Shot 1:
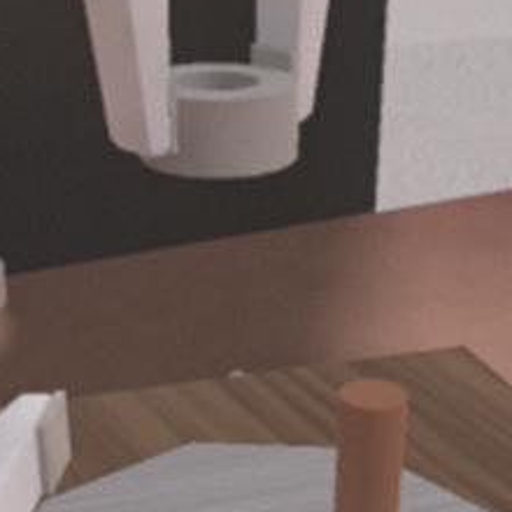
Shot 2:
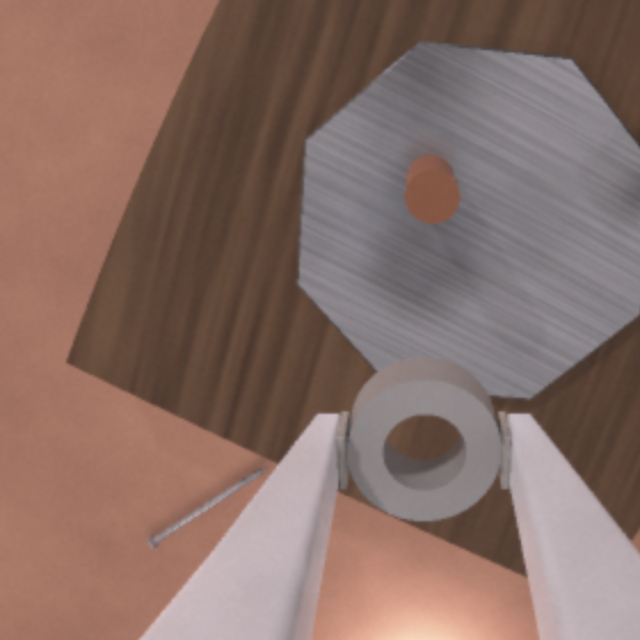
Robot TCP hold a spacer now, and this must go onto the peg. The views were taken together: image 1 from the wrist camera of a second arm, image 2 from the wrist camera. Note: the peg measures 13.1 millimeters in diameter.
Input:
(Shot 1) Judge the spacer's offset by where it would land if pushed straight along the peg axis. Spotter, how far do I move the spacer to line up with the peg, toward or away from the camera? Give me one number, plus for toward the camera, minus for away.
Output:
+30.6 mm
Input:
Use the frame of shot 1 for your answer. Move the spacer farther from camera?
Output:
No
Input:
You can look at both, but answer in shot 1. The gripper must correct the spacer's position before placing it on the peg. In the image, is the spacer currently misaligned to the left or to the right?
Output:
To the left
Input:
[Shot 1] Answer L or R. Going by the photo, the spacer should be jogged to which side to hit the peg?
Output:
R
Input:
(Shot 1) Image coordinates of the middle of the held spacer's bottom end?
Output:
[219, 155]
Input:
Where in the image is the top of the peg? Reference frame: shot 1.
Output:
[373, 394]
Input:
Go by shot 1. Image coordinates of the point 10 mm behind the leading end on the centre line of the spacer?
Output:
[217, 104]
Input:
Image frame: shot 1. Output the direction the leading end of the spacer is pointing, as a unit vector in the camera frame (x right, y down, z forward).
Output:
[-0.02, 0.88, 0.47]
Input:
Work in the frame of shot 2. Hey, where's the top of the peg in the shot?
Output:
[432, 196]
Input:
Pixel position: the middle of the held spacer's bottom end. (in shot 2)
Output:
[422, 425]
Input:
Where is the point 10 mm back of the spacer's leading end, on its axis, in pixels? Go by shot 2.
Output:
[424, 443]
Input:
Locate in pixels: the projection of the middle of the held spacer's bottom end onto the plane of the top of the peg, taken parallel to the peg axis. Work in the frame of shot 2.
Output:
[422, 370]
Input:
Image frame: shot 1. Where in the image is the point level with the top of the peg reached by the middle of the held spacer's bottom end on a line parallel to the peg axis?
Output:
[219, 326]
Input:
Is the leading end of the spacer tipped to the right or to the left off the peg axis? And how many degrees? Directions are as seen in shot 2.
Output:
1° left
